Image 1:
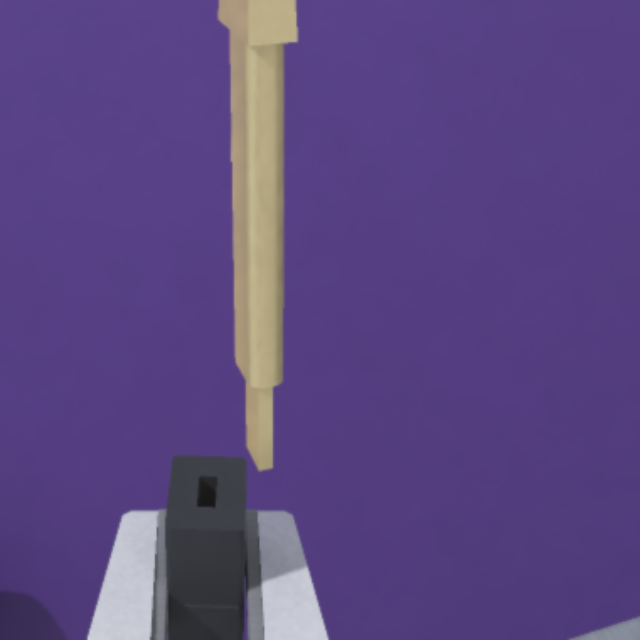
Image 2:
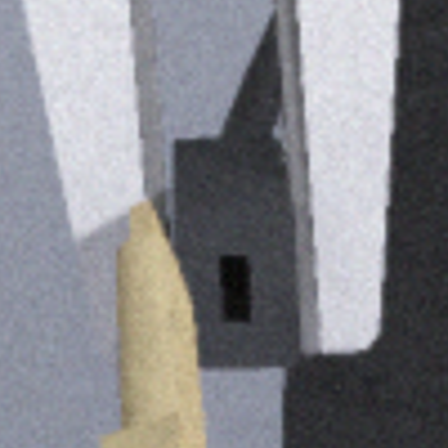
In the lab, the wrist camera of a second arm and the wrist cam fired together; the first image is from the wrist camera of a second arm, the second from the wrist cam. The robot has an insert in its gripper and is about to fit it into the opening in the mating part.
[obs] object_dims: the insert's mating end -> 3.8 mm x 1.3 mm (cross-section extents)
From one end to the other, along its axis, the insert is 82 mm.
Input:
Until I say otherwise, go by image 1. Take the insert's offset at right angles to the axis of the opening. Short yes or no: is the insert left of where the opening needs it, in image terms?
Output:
No
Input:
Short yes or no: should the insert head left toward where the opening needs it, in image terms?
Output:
Yes
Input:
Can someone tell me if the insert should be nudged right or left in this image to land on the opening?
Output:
It should be nudged left.
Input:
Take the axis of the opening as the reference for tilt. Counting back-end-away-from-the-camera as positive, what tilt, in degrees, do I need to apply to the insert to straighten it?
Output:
-6 degrees
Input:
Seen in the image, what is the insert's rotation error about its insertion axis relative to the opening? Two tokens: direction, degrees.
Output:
anticlockwise 18
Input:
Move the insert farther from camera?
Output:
Yes
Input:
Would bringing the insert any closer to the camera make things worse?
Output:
Yes
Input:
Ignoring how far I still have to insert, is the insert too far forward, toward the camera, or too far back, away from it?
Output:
It's too far forward.
